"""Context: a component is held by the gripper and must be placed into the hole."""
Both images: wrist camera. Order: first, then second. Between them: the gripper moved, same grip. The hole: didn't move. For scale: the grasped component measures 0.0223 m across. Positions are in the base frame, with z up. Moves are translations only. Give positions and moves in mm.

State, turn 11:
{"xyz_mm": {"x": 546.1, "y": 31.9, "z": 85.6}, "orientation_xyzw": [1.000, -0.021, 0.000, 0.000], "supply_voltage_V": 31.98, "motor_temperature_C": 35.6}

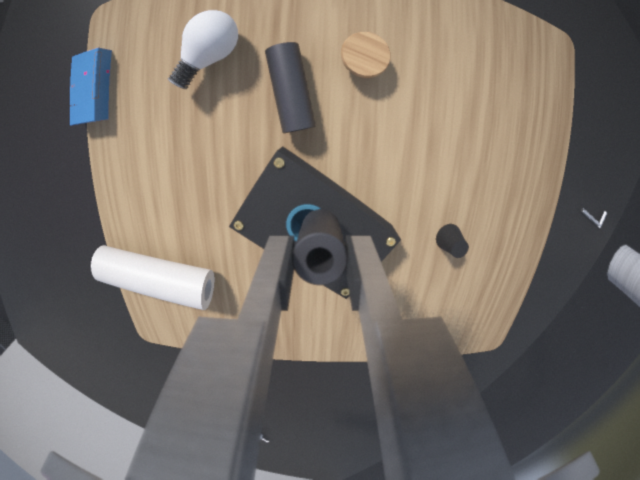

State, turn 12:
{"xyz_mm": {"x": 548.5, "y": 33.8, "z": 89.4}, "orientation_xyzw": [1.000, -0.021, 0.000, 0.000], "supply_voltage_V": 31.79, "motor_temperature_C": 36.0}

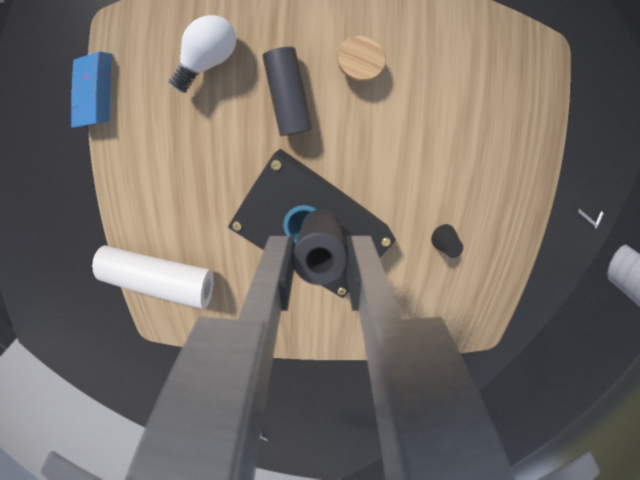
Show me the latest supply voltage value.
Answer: 31.79 V
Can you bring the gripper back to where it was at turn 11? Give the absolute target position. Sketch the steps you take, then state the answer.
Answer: Now at {"x": 548.5, "y": 33.8, "z": 89.4}
Move by {"x": -2.4, "y": -1.9, "z": -3.8}
x: 548.5 - 2.4 = 546.1
y: 33.8 - 1.9 = 31.9
z: 89.4 - 3.8 = 85.6
Answer: {"x": 546.1, "y": 31.9, "z": 85.6}
